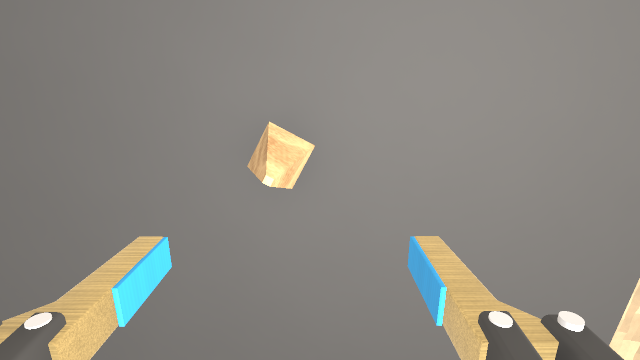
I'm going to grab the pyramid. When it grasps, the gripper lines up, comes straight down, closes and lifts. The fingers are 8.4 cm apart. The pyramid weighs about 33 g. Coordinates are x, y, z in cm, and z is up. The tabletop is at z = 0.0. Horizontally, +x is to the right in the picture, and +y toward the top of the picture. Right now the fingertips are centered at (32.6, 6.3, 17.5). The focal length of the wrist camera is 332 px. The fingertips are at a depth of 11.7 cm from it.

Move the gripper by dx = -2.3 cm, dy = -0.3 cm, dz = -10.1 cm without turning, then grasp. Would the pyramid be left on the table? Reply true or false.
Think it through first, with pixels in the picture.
Open fingertips: (201, 180) and (331, 180)
Their height above the table: 7.4 cm
Way in: clear.
The fingers overlap it by 0.3 cm from their tips.
Width at the pads: 0.8 cm
Once gripped, the pads press on it about 20° from head-on.
Weight: about 33 g
Center of mass: (277, 161), 0.0 cm horizontally from the middle of where it's gripped
The pads can hold that.
Answer: false

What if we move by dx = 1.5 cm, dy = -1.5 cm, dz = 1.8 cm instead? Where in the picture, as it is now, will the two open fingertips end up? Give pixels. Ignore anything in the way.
(199, 321) and (468, 320)

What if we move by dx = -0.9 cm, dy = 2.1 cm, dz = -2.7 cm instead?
(170, 174) and (373, 174)

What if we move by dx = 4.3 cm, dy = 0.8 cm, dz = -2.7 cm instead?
(296, 203) and (494, 202)

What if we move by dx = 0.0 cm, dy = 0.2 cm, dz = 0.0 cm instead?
(169, 246) and (409, 246)

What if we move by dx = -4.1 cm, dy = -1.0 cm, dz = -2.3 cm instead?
(100, 245) and (297, 245)

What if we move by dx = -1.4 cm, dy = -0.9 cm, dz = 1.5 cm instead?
(110, 301) and (376, 300)

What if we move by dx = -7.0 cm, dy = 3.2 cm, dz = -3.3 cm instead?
(25, 145) and (226, 145)

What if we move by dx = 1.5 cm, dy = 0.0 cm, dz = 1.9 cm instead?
(191, 283) and (474, 282)
